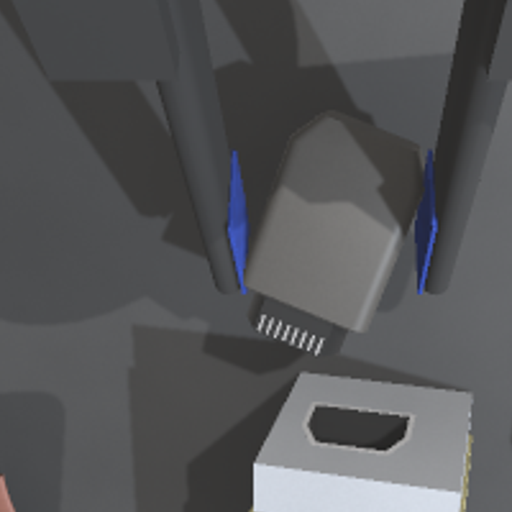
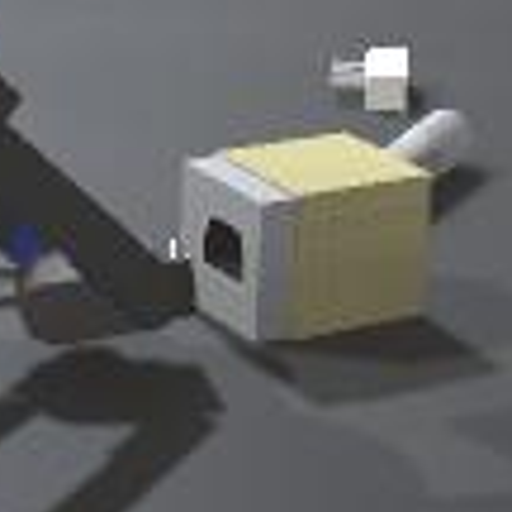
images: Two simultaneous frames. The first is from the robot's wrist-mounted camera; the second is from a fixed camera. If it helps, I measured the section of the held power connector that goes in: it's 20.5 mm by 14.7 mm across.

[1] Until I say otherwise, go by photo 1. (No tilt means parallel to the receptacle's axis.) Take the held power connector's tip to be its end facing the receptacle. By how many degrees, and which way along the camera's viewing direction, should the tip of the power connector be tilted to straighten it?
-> 3° away from the camera

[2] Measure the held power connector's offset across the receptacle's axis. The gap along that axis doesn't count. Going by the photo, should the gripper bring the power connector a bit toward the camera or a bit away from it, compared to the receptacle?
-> A bit toward the camera, 3 mm.

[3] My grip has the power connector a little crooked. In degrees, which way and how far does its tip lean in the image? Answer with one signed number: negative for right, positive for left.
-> 19°

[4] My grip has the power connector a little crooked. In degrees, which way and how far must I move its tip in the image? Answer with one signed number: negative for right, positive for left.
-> -19°

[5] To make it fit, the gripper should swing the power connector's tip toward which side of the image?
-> Right

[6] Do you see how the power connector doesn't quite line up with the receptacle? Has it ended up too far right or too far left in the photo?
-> It's ended up too far left.

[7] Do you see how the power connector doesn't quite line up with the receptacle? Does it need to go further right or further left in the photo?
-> It needs to go further right.
